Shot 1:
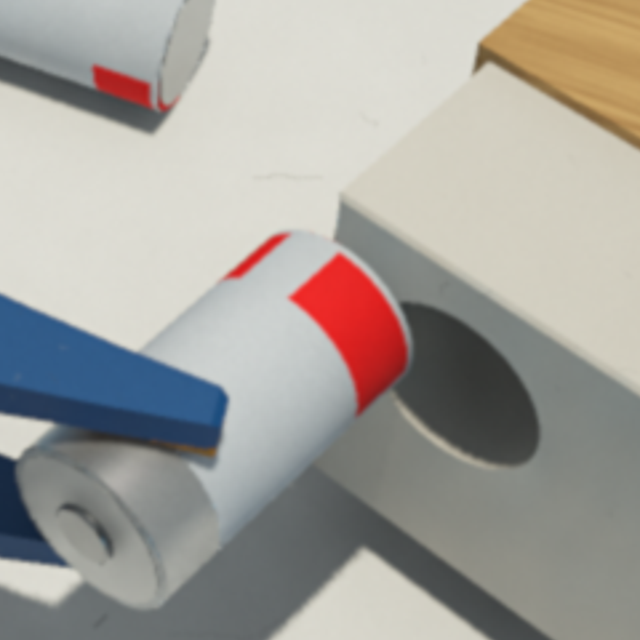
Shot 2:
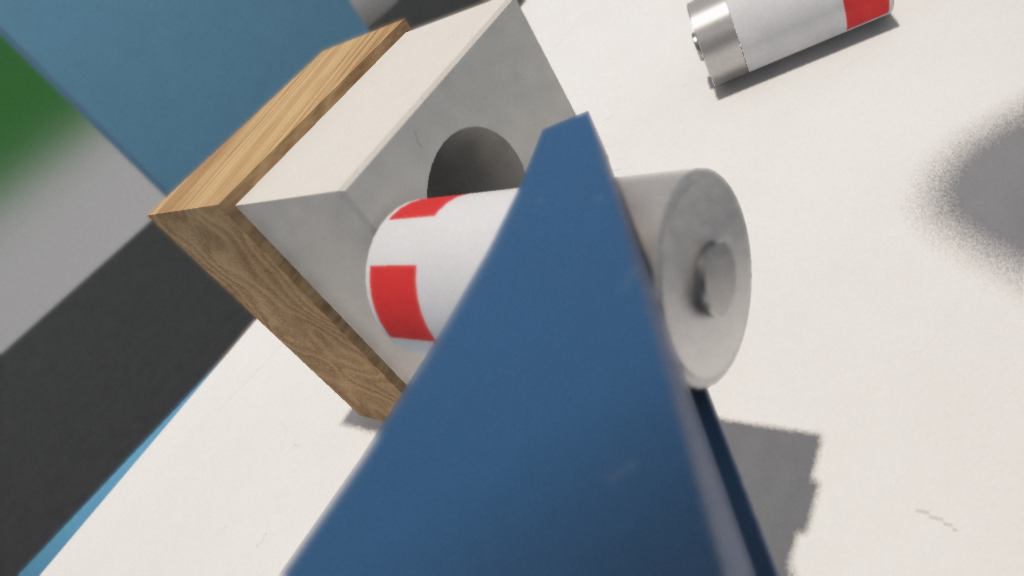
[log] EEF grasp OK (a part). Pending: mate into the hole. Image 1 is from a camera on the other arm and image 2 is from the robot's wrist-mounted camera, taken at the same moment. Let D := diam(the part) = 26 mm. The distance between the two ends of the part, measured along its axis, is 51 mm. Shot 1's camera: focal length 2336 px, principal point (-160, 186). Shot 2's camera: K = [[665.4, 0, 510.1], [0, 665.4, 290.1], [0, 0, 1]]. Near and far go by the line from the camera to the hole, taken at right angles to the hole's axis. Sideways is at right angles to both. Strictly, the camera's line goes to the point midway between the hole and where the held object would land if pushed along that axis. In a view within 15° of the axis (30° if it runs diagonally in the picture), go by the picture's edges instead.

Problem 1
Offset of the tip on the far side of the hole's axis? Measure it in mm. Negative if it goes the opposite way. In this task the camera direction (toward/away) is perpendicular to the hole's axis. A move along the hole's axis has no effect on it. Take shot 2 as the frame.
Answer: -15
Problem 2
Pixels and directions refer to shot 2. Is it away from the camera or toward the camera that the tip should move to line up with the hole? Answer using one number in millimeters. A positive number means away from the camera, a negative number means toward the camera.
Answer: 15
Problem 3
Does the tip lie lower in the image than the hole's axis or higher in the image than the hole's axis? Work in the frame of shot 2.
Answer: lower
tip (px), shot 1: (336, 306)
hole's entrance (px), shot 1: (451, 386)
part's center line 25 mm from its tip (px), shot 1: (216, 414)
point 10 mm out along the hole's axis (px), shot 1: (404, 431)
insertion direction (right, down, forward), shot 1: [0.72, -0.55, 0.42]
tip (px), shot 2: (428, 277)
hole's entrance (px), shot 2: (483, 202)
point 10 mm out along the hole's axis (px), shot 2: (525, 198)
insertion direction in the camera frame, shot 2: [-0.75, -0.02, 0.66]
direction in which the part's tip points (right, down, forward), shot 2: [-0.75, -0.02, 0.66]
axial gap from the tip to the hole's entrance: 0 mm
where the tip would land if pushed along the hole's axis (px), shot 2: (427, 277)
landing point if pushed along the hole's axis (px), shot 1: (336, 305)
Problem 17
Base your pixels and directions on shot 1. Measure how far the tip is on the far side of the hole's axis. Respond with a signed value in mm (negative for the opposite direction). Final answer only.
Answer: 6
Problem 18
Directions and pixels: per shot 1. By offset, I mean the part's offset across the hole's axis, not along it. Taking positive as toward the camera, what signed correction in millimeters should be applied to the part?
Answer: +6 mm
